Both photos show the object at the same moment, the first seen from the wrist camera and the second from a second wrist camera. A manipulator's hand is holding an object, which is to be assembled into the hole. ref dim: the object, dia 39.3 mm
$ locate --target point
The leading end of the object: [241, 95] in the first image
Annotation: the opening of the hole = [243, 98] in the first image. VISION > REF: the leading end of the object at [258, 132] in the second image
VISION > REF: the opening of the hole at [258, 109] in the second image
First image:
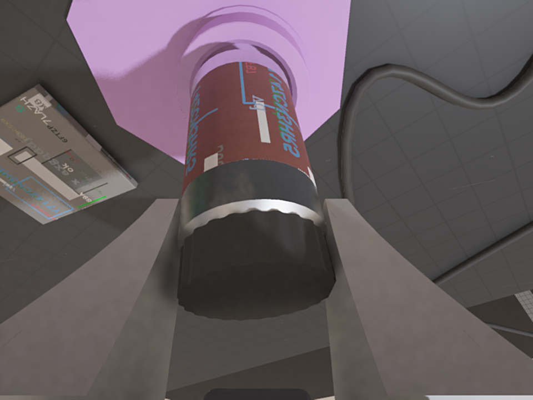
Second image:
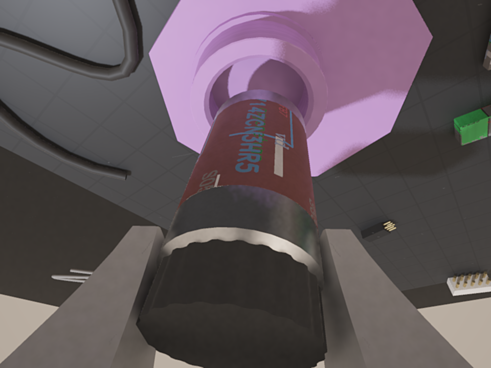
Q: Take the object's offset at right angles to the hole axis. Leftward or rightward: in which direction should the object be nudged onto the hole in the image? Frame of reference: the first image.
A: Rightward
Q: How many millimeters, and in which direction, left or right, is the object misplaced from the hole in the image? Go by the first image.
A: 1.2 mm, left
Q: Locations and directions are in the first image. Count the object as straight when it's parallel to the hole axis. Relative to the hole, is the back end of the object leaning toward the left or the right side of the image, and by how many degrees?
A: Toward the right side, 7 degrees
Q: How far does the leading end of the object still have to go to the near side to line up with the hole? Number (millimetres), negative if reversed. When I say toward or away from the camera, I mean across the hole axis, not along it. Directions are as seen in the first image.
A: -5.1
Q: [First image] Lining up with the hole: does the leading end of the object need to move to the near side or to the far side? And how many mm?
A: far side, 5.1 mm
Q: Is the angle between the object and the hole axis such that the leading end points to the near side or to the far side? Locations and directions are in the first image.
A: near side
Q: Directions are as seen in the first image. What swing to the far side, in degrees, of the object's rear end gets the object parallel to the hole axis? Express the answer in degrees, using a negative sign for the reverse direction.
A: -7
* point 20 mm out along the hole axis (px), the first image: [240, 120]
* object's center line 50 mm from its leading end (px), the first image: [249, 188]
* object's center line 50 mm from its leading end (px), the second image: [246, 219]
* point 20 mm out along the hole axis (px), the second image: [259, 139]
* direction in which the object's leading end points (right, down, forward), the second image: [0.11, -0.65, 0.75]
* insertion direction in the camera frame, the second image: [0.01, -0.76, 0.64]
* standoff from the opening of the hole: 9.0 mm
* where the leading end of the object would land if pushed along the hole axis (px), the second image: [258, 119]
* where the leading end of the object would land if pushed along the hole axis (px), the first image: [242, 86]
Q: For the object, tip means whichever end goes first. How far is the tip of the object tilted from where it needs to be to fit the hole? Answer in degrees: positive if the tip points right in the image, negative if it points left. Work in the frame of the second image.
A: +5°
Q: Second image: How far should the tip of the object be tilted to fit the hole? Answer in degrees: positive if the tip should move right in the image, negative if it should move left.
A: -5°
